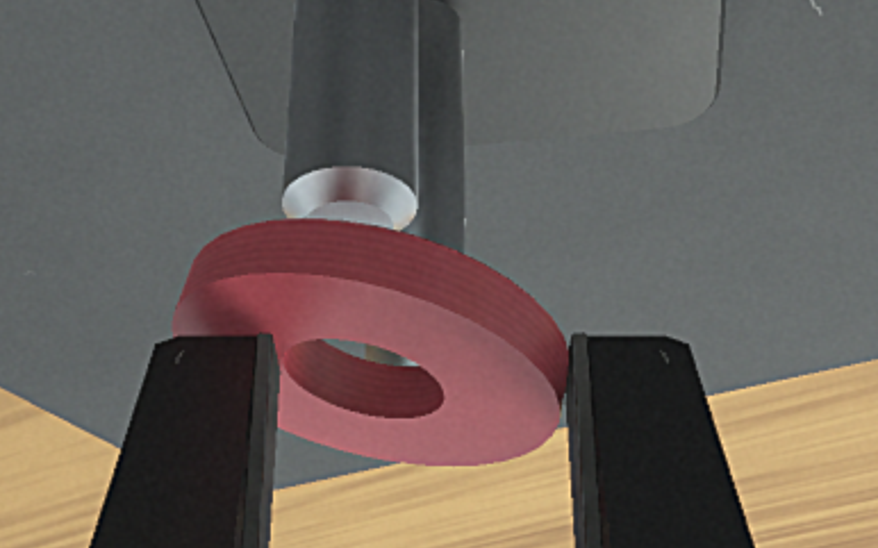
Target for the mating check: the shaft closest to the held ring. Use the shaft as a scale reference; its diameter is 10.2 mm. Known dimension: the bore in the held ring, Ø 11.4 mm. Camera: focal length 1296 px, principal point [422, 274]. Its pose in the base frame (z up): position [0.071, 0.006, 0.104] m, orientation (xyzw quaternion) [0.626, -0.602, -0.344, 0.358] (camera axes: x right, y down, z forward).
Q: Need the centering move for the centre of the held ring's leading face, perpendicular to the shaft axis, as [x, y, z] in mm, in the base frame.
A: [-1.2, 2.3, 0.0]
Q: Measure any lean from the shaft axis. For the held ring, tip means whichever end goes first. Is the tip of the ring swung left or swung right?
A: It's swung right.
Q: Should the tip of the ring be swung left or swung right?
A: It should be swung left.
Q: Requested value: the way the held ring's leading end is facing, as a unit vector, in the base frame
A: [0.01, -0.22, -0.98]
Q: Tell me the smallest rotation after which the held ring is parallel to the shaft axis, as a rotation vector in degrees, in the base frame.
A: [13, 1, 0]
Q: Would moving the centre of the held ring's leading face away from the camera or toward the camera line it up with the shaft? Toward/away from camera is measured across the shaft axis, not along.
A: Away
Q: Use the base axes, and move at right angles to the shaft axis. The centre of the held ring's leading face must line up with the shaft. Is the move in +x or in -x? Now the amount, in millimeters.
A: 1 mm -x
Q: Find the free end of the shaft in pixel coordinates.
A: [349, 225]
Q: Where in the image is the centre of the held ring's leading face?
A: [378, 327]
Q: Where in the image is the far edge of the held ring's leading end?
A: [374, 406]
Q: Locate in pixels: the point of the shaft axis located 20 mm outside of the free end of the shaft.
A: [340, 477]
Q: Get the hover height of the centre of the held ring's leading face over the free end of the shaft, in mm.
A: 9
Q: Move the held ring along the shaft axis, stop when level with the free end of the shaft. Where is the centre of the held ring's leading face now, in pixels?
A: [380, 217]
